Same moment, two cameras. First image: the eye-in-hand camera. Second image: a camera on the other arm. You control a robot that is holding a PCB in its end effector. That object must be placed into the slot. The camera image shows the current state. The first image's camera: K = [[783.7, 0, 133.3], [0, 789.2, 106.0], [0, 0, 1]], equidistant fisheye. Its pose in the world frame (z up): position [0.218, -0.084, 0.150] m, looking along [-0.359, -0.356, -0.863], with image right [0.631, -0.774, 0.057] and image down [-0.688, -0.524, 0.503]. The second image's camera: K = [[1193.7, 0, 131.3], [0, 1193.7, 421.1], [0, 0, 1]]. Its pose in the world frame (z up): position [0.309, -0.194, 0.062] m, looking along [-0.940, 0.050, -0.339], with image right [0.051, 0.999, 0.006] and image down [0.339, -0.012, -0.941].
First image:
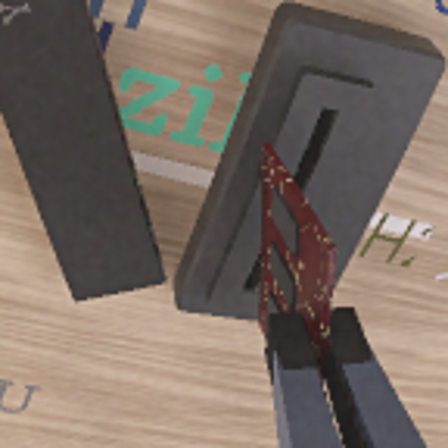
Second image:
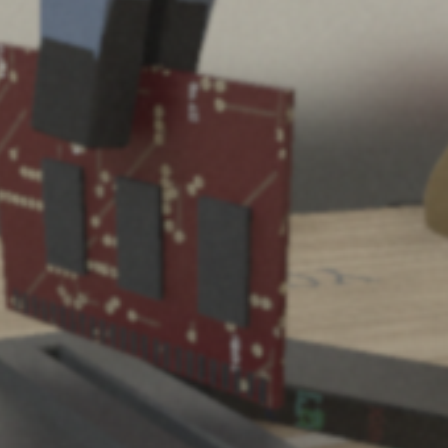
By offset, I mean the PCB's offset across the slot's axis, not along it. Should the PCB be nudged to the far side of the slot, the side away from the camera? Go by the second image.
No
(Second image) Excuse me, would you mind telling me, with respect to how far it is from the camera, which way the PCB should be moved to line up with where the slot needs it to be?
Nearer the camera
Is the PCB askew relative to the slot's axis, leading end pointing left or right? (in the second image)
right
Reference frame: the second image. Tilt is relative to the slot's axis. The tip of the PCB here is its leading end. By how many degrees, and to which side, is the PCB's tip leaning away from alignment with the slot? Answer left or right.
2 degrees, right
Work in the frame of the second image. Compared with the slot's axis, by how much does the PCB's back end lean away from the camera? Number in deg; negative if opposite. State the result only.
-7
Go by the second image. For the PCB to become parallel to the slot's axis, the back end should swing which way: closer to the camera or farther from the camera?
farther
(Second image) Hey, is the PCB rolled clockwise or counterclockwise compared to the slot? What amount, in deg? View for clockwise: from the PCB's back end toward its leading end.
18° counterclockwise
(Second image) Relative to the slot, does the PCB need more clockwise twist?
Yes.
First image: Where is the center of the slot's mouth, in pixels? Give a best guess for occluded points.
(287, 208)
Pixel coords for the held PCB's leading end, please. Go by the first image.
(263, 240)
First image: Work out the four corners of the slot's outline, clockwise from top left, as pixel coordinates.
(323, 109), (336, 112), (255, 292), (243, 290)
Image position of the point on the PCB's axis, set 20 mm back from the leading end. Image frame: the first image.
(292, 294)
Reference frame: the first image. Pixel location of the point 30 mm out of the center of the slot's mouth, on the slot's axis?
(319, 300)
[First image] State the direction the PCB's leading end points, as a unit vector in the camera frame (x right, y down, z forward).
[-0.16, -0.43, 0.89]
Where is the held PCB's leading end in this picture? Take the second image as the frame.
(131, 353)
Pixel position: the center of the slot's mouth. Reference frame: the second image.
(130, 396)
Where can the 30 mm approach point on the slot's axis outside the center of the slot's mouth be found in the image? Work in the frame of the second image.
(131, 163)
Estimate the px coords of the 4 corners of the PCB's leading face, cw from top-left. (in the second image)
(8, 310), (16, 307), (279, 404), (271, 409)
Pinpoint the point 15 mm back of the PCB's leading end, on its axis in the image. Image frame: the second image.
(128, 248)
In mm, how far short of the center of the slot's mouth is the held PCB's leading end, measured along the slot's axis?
3.4 mm
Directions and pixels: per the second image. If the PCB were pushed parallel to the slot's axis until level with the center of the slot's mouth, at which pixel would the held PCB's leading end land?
(131, 377)
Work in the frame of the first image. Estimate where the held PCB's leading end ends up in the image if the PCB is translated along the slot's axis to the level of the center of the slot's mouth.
(261, 230)
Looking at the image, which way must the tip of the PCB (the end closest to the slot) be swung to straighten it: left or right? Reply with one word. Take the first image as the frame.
right
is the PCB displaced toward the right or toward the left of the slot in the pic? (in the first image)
toward the left
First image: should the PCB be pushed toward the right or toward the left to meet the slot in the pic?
toward the right
